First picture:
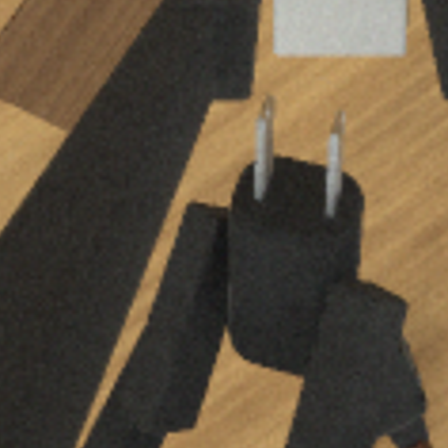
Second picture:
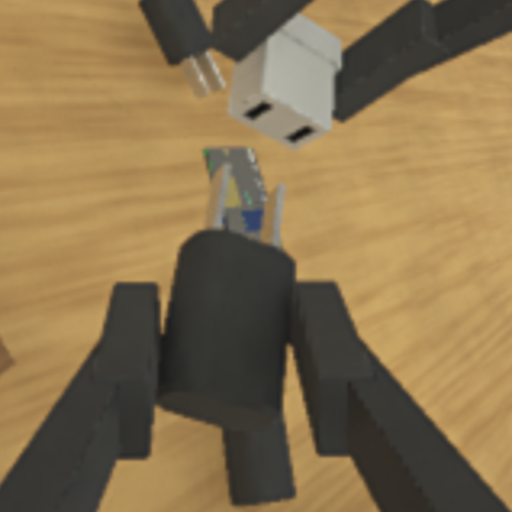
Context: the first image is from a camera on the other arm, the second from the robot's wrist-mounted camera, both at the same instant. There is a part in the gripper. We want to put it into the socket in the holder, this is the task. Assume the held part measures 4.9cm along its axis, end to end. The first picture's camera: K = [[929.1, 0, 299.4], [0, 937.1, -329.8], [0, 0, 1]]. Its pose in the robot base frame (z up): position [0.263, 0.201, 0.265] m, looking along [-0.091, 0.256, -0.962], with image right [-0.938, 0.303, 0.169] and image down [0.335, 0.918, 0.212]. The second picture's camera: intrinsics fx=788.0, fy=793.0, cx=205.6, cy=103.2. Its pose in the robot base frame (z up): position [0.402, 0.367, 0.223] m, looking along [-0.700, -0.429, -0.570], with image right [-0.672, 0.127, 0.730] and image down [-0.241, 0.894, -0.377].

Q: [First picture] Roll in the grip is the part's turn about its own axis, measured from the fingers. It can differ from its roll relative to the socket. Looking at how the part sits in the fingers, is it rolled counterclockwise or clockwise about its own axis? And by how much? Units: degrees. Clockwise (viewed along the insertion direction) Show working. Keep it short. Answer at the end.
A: Across its leading end, its midline runs from (261, 104) to (342, 122)
Square in the fingers, that would run from (269, 94) to (335, 133)
So it's rolled about 23° clockwise
Answer: clockwise, 23°

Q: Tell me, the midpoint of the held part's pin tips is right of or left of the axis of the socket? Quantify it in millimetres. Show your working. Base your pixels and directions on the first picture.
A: Leading end at (301, 113), socket at (338, 29)
Gap along the axis ≈ 17.4 mm
Pushed straight in, it lands at (301, 27)
Its miss has a component of 37.1 px left
Scale that way ≈ 6.05 px/mm
Offset = 37.1 / 6.05 = 6.1 mm
Answer: left, 6.1 mm

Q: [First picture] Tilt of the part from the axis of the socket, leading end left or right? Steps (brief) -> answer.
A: Leading end at (301, 113)
30 mm back along its center line: (295, 251)
If it were straight, that would be at (301, 251)
The difference has a component of 6.4 px left
At about 5.54 px/mm, that's 6.4 / 5.54 = 1.2 mm
Its rear end leans asin(1.2 / 30) = 2° that way, so its leading end points right
Answer: right

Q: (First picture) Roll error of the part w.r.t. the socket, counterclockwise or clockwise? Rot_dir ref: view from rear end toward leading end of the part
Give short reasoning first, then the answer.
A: Across its leading end, its midline runs from (261, 104) to (342, 122)
Matched to the socket, that would run from (260, 112) to (343, 115)
So it's rolled about 14° counterclockwise
Answer: counterclockwise
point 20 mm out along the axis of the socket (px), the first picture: (337, 129)
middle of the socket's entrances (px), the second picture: (279, 122)
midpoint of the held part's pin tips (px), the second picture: (249, 179)
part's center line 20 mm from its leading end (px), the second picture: (236, 265)
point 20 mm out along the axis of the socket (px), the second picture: (272, 200)
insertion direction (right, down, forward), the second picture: [0.13, -0.81, 0.57]
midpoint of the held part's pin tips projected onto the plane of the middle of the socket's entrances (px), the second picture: (256, 112)

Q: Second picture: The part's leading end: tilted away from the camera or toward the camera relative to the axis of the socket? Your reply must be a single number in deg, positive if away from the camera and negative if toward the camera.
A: 1

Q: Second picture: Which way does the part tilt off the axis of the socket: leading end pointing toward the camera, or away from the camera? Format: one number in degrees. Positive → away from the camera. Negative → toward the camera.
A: 1
